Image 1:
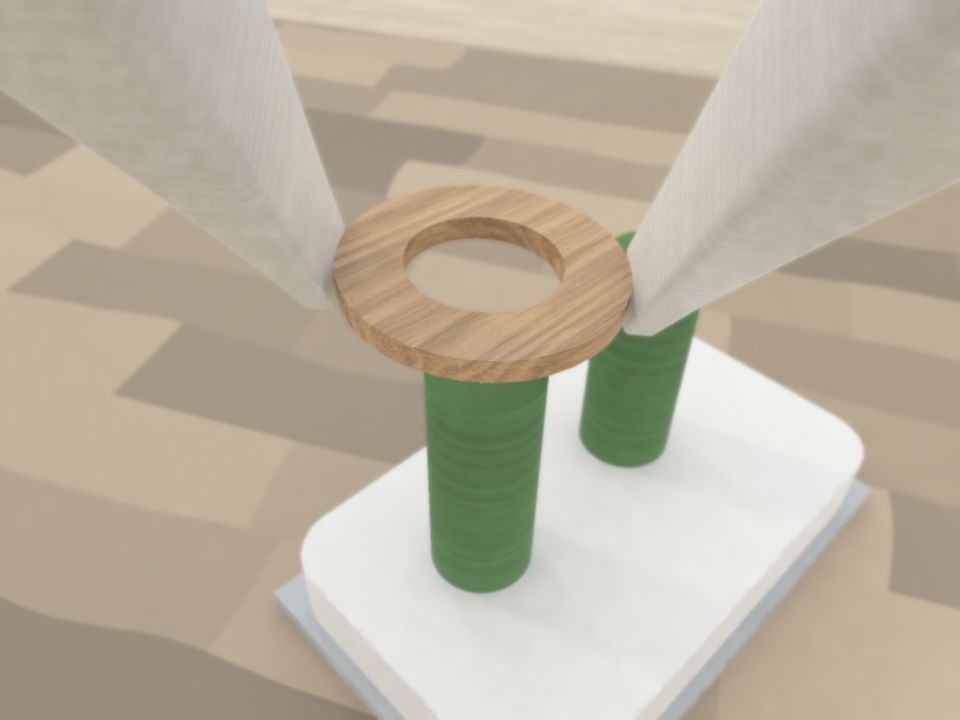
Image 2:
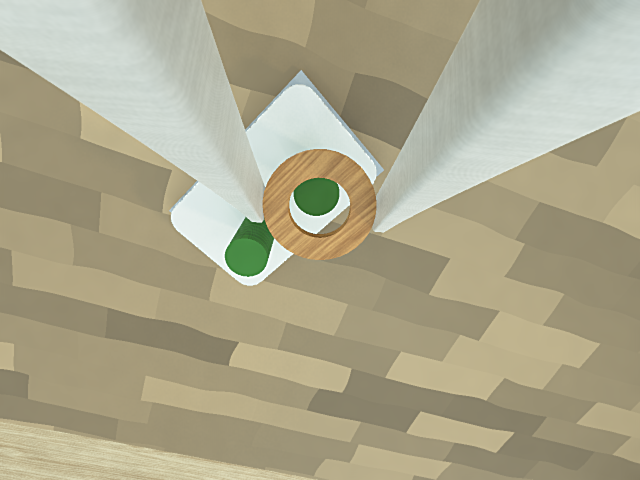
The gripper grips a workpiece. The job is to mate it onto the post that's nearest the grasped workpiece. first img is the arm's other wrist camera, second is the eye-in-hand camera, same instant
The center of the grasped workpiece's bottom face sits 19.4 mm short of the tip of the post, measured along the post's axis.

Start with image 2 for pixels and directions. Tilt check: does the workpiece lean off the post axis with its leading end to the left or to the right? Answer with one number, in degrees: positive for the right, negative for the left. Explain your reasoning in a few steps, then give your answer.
Leading end at [319, 205]
10 mm back along its center line: [319, 212]
If it were straight, that would be at [320, 212]
The difference has a component of 1.1 px to the left
At about 2.44 px/mm, that's 1.1 / 2.44 = 0.5 mm
Its back end leans asin(0.5 / 10) = 3° that way, so its leading end points to the right
Final answer: 3
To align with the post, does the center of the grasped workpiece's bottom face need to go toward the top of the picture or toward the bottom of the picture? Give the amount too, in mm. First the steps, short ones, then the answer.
Leading end at [319, 205], post at [316, 194]
Gap along the axis ≈ 19.4 mm
Pushed straight on, it lands at [318, 194]
Its miss has a component of 0.6 px toward the bottom of the picture
Scale that way ≈ 1.97 px/mm
Offset = 0.6 / 1.97 = 0.3 mm
Final answer: Up, 0.3 mm
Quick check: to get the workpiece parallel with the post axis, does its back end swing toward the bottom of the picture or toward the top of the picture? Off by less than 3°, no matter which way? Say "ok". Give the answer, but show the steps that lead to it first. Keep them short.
Leading end at [319, 205]
10 mm back along its center line: [319, 212]
If it were straight, that would be at [320, 212]
The difference has a component of 0.1 px toward the top of the picture
At about 2.33 px/mm, that's 0.1 / 2.33 = 0.0 mm
Its back end leans asin(0.0 / 10) = 0° that way
Final answer: ok
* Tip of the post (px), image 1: [486, 370]
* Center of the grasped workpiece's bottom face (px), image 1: [482, 283]
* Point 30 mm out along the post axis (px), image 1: [490, 230]
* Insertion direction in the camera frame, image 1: [-0.02, 0.75, 0.66]
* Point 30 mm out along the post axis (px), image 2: [317, 212]
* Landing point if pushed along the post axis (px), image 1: [480, 369]
